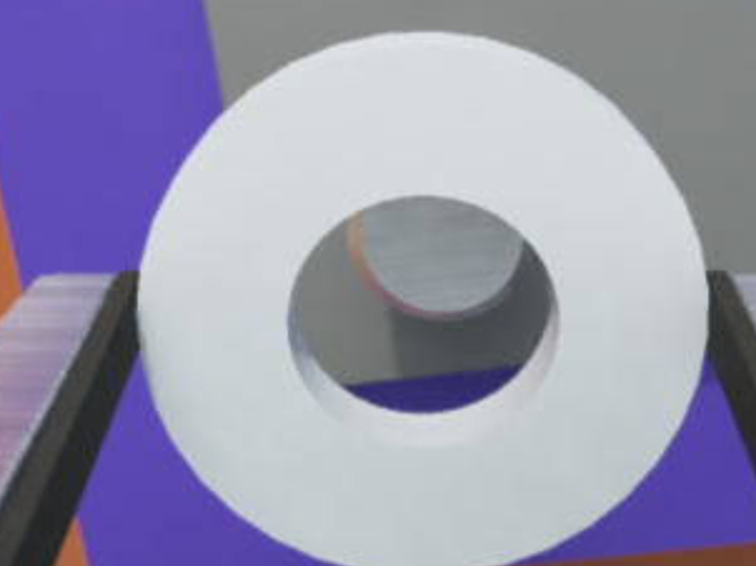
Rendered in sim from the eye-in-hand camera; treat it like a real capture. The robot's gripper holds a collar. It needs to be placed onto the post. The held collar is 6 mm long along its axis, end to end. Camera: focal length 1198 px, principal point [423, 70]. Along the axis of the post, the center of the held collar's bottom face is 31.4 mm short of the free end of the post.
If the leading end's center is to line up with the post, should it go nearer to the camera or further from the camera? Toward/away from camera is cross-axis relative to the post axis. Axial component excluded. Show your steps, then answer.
Leading end at [422, 297], post at [442, 237]
Gap along the axis ≈ 31.4 mm
Pushed straight on, it lands at [434, 186]
Its miss has a component of 50.0 px nearer to the camera
Scale that way ≈ 8.03 px/mm
Offset = 50.0 / 8.03 = 6.2 mm
So: Further
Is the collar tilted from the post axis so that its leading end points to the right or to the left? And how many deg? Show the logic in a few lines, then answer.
Leading end at [422, 297]
10 mm back along its center line: [423, 346]
If it were straight, that would be at [417, 346]
The difference has a component of 6.4 px to the right
At about 11.96 px/mm, that's 6.4 / 11.96 = 0.5 mm
Its rear end leans asin(0.5 / 10) = 3° that way, so its leading end points to the left
So: Left, 3°
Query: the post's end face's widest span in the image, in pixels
161 px
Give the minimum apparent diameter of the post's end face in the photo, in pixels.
150 px
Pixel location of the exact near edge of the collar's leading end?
[446, 32]
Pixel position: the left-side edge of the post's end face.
[362, 229]
